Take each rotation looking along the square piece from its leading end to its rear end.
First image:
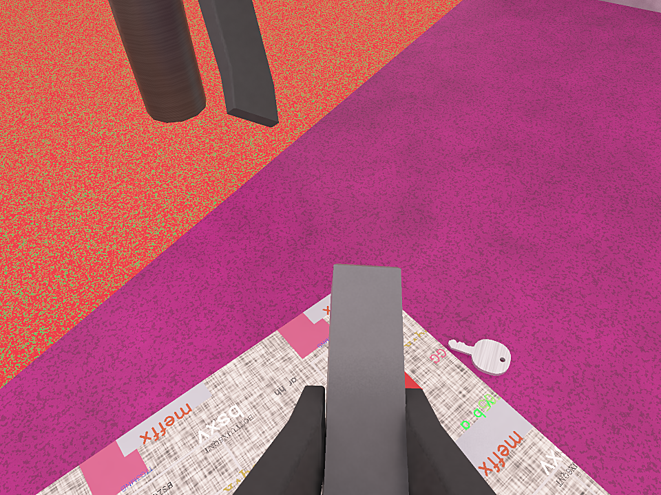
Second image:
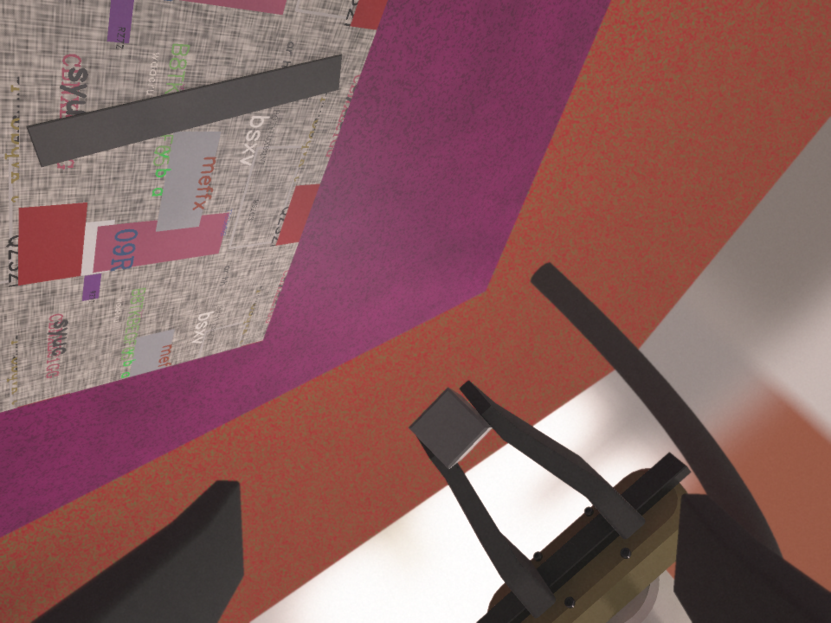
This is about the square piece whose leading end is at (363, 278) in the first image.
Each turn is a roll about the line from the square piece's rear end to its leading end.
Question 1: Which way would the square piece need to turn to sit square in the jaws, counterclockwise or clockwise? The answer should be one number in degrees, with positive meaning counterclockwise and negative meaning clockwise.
-4
